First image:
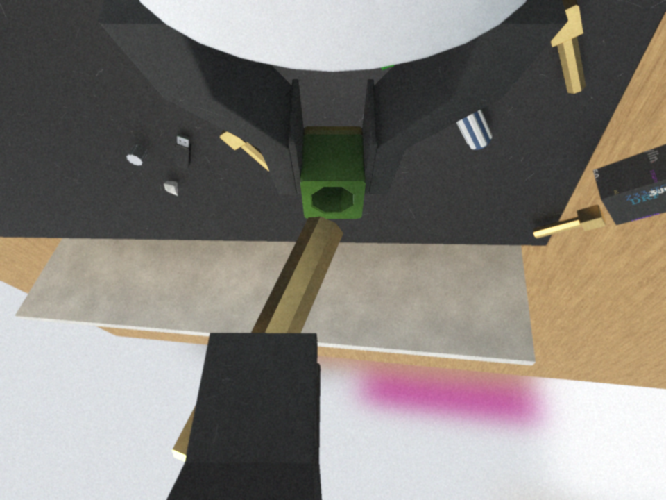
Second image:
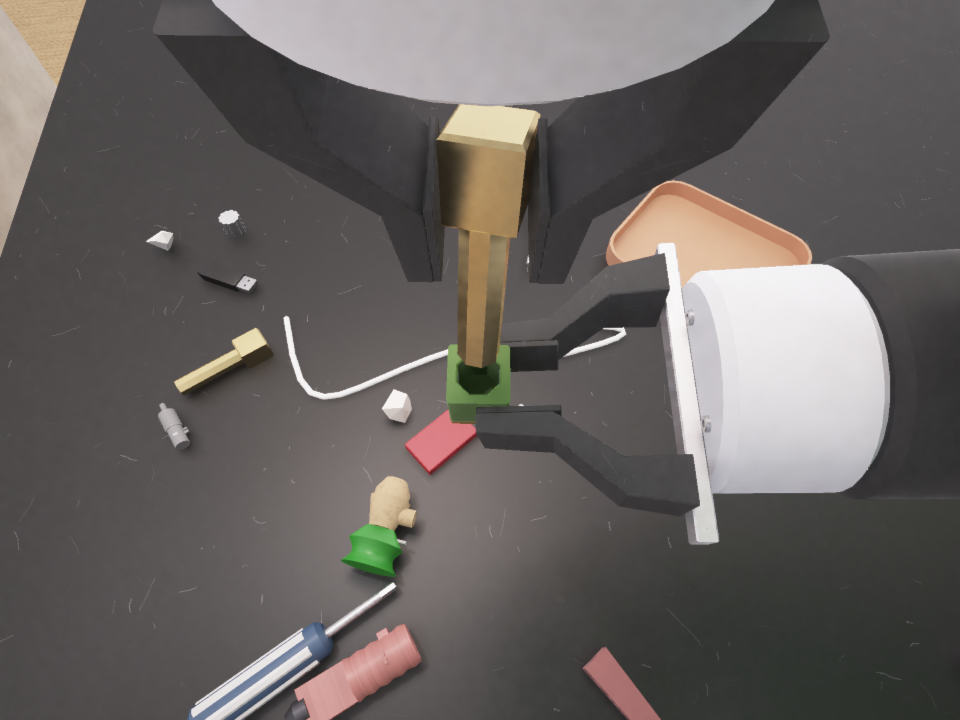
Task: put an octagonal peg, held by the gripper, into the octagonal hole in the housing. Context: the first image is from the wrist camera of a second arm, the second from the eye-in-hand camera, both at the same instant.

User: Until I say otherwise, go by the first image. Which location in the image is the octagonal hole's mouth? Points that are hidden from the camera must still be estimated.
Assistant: [333, 201]

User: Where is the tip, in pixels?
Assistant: [324, 229]

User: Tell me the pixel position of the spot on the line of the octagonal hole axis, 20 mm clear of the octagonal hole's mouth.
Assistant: [333, 255]

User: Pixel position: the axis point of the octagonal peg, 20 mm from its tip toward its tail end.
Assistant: [298, 284]

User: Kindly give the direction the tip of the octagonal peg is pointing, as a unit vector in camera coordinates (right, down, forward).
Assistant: [0.34, -0.80, 0.49]

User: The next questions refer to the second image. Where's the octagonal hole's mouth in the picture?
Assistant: [478, 373]

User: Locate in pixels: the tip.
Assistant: [478, 352]

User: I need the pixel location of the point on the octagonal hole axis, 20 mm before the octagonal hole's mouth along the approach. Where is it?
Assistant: [478, 347]

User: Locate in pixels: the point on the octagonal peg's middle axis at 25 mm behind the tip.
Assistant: [482, 286]

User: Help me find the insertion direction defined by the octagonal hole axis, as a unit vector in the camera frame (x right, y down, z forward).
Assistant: [0.00, 0.38, 0.93]

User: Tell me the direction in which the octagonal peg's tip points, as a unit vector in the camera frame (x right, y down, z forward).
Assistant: [-0.04, 0.67, 0.74]

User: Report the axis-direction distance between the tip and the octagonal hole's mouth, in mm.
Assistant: 11

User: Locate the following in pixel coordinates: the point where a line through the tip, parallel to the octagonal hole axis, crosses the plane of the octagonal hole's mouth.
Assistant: [478, 365]

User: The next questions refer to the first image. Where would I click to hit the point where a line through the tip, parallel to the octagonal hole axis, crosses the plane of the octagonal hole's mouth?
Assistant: [324, 201]

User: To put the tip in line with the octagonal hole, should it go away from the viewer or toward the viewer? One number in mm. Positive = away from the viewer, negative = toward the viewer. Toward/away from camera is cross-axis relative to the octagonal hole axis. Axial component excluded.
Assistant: 0

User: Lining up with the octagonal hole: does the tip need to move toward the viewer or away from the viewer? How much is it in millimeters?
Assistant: 0 mm

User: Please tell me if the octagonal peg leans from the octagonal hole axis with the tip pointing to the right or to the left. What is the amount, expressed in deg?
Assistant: 20 degrees right

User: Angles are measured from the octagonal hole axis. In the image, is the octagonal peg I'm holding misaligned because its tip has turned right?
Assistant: Yes

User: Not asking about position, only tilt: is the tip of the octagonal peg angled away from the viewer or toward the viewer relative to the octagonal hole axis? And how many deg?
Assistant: 2 degrees away

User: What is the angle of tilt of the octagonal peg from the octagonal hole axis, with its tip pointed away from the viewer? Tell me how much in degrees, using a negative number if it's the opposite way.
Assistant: 2

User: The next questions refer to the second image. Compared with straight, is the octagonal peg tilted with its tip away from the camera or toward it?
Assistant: It's tilted with its tip toward the camera.

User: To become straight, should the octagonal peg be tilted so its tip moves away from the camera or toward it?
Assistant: It should be tilted so its tip moves away from the camera.

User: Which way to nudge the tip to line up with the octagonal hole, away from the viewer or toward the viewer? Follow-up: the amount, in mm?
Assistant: 3 mm toward

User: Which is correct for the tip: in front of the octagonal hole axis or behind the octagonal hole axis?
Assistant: Behind
